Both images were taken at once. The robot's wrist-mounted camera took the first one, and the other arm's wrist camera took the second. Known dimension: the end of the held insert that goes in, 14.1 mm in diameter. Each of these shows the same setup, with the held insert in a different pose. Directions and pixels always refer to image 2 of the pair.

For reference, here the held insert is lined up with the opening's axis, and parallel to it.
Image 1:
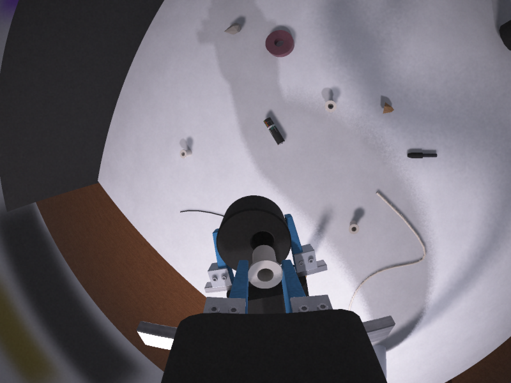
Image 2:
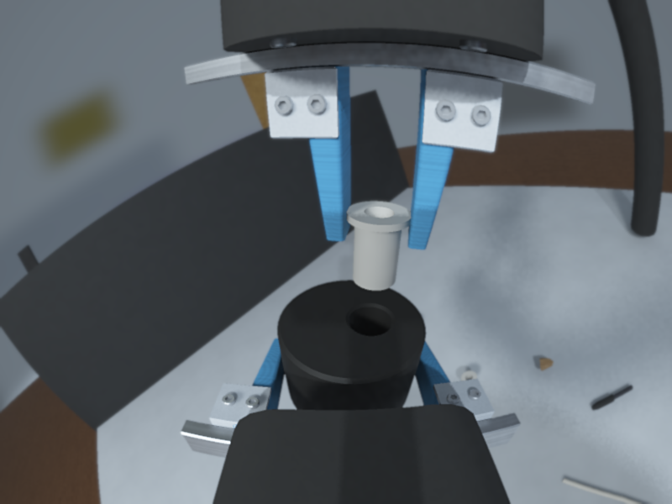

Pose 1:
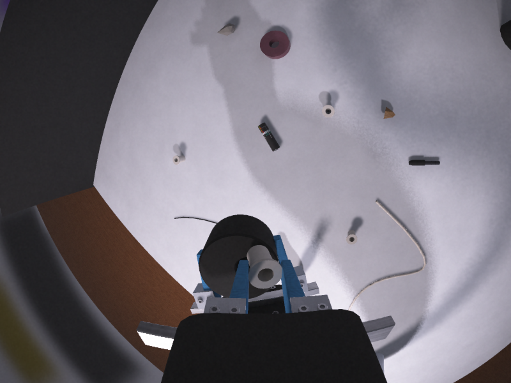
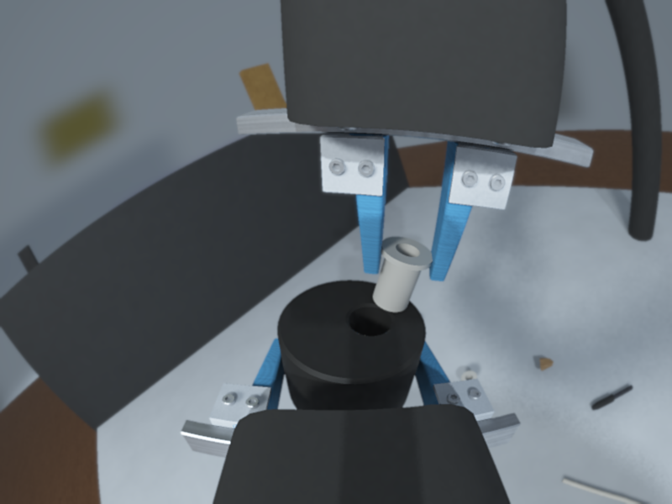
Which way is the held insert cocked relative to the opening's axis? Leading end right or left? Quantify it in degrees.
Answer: 10 deg left

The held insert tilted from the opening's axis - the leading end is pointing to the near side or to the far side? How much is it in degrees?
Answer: 0 deg
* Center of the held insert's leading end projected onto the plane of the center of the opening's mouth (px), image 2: (390, 302)
